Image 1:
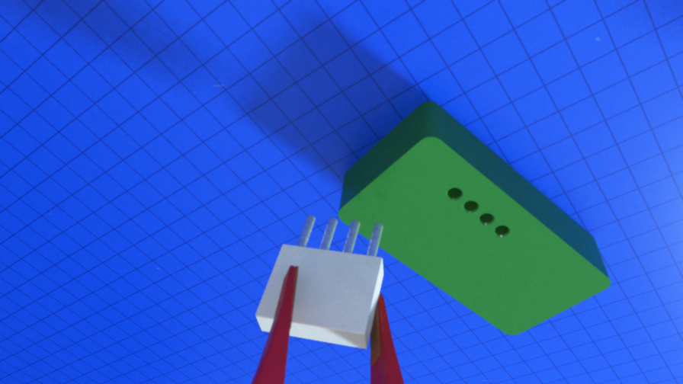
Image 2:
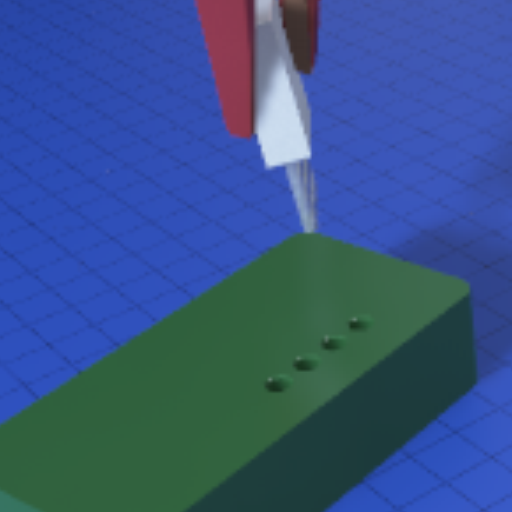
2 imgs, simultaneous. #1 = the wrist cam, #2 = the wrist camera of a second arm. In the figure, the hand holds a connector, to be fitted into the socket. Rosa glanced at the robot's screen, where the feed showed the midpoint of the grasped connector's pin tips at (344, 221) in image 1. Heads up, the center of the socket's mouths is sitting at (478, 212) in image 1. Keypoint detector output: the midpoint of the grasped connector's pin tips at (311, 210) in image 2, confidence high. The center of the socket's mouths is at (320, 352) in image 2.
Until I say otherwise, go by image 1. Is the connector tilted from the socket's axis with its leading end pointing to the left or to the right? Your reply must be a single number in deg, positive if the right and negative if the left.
+8

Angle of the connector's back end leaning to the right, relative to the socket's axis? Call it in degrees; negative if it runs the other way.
-8

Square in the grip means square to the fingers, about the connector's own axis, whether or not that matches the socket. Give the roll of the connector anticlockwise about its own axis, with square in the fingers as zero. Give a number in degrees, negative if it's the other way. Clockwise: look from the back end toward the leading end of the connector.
+28

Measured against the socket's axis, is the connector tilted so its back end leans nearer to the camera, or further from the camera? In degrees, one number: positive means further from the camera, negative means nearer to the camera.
+8

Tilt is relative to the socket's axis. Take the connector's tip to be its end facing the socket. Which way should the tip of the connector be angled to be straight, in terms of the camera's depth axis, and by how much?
Away from the camera, 8°

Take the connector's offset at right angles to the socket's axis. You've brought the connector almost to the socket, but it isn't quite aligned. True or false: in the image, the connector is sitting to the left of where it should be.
True

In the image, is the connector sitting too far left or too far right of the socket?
Left

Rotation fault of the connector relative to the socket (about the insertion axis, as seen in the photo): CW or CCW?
CCW

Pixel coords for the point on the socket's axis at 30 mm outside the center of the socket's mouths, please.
(487, 278)

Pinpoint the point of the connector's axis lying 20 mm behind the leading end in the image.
(330, 268)

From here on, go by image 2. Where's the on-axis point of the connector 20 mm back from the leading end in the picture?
(284, 119)

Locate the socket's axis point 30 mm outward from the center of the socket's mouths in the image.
(297, 212)

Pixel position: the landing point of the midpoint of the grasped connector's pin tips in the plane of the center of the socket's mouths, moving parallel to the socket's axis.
(315, 237)

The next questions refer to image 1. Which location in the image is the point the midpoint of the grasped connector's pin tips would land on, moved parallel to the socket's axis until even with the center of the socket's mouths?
(346, 209)
